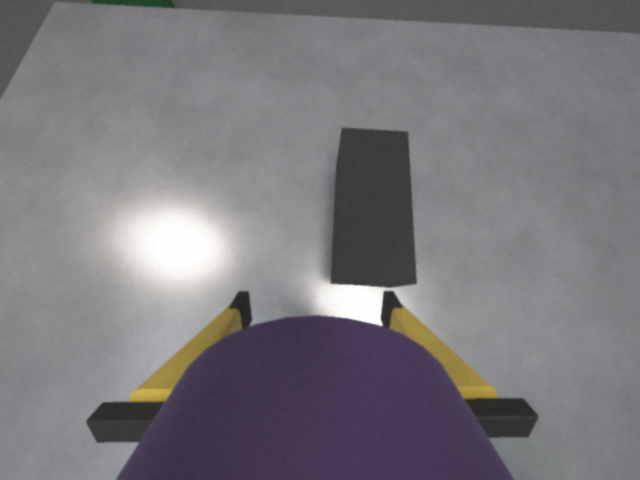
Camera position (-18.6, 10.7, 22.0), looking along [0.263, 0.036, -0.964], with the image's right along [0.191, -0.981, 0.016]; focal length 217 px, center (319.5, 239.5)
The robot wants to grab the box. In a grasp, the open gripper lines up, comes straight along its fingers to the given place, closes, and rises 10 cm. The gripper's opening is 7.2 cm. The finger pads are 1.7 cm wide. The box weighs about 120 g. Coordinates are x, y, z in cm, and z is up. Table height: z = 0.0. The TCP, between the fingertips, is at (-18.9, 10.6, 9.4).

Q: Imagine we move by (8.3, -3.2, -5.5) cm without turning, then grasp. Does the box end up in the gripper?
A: Yes.

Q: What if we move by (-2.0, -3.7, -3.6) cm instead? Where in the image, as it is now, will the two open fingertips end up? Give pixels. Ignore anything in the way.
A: (310, 345) and (415, 344)

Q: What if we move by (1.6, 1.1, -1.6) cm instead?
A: (247, 276) and (359, 276)

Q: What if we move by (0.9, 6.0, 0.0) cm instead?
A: (153, 268) and (279, 268)

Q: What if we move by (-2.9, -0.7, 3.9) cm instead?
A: (214, 398) and (422, 396)

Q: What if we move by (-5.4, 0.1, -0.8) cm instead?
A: (224, 410) and (362, 408)

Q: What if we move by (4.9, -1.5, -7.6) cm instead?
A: (304, 253) and (380, 253)

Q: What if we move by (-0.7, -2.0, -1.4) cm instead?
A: (286, 323) and (406, 323)

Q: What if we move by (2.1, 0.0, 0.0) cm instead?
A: (261, 267) and (385, 267)
